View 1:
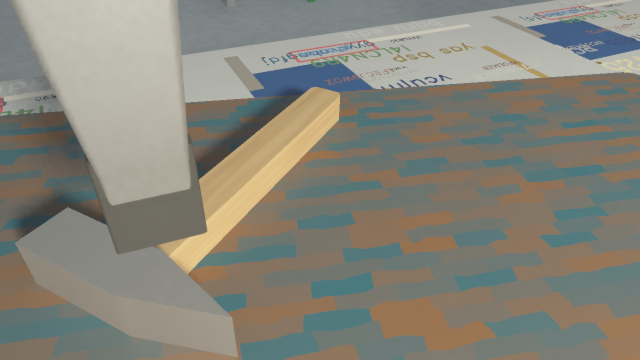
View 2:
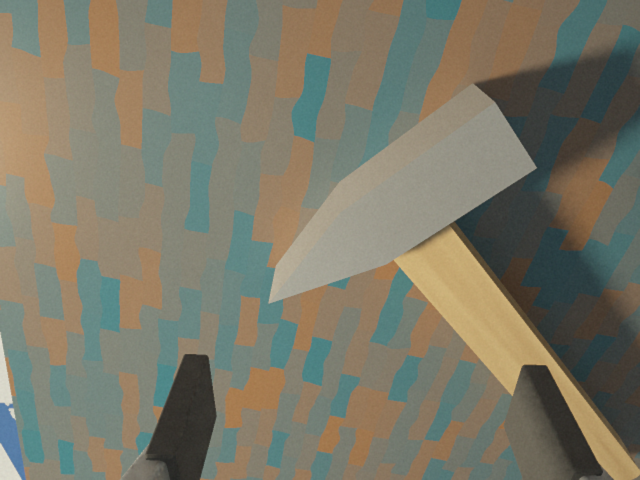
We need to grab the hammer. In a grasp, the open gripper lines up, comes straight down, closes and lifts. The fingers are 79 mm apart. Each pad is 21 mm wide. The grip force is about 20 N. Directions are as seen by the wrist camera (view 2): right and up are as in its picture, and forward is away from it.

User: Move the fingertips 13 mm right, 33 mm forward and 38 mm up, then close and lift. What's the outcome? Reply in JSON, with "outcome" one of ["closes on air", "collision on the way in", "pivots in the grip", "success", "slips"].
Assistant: {"outcome": "closes on air"}

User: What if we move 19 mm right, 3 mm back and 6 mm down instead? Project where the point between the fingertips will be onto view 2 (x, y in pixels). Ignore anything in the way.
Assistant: (434, 418)

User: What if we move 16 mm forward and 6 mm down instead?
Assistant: (356, 392)

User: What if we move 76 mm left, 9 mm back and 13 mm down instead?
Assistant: (56, 456)

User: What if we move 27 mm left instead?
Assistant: (260, 391)

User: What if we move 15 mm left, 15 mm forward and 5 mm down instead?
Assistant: (307, 391)

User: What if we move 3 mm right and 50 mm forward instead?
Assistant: (357, 348)

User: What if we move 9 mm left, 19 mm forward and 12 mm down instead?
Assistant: (326, 409)

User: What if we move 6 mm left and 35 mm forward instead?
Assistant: (335, 358)
